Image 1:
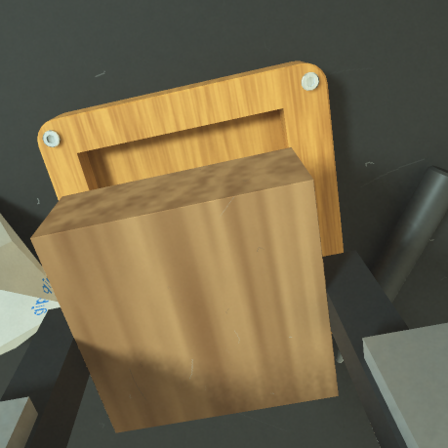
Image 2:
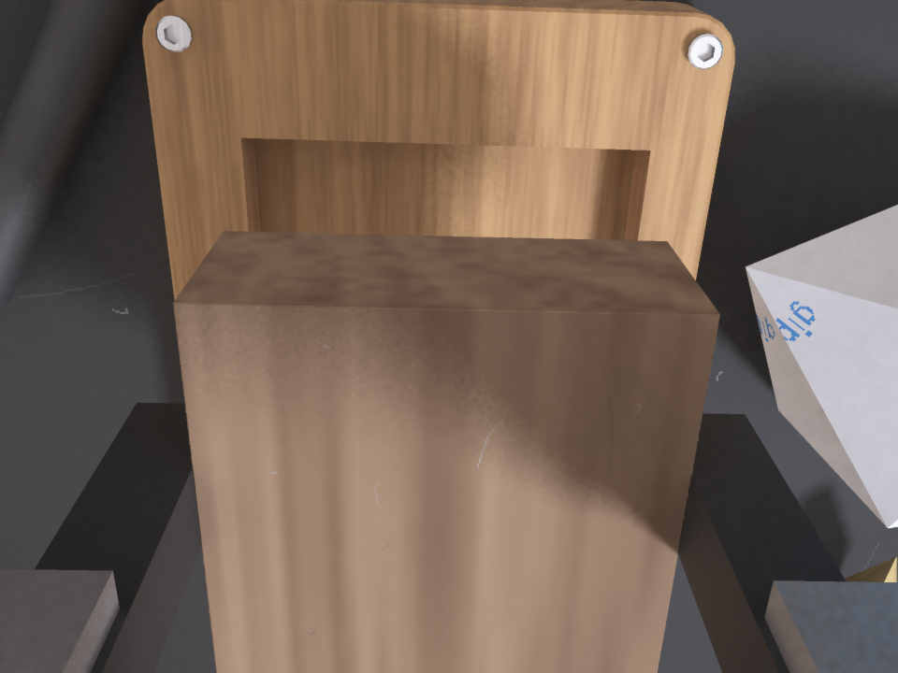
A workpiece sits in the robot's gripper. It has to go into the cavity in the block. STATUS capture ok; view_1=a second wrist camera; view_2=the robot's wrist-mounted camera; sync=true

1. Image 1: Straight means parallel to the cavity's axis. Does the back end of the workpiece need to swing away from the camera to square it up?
No
